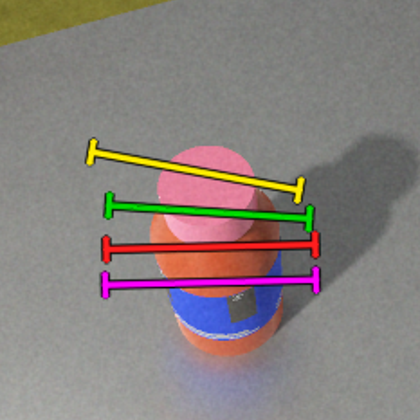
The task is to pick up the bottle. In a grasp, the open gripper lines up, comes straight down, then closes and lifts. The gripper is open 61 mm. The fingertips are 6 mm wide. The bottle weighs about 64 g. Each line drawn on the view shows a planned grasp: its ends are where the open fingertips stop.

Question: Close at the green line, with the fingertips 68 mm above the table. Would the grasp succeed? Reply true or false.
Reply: true
